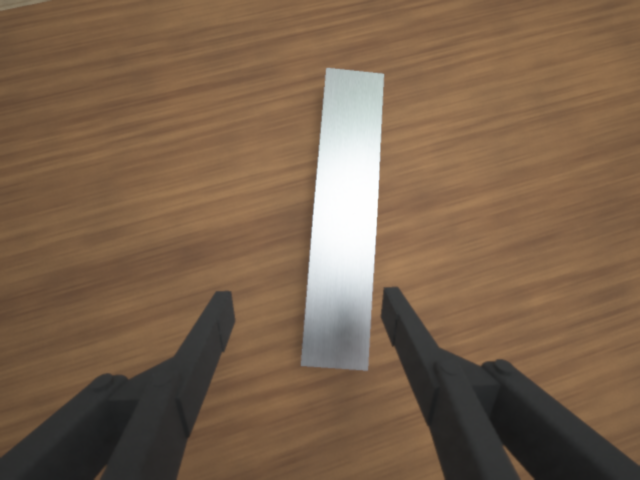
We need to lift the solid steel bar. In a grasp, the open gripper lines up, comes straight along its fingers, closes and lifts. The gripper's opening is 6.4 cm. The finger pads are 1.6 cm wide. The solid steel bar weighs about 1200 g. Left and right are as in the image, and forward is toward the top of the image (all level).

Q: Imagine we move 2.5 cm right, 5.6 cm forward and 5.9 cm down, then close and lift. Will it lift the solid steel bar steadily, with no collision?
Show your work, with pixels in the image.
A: Open fingertips: (298, 212) and (392, 210)
Their height above the table: 0.8 cm
Way in: clear.
The fingers overlap it by 2.0 cm from their tips.
Width at the pads: 4.1 cm
Once gripped, the pads press on it about 5° from head-on.
Weight: about 1200 g
Center of mass: (343, 212)
The pads can hold that.
Answer: Yes
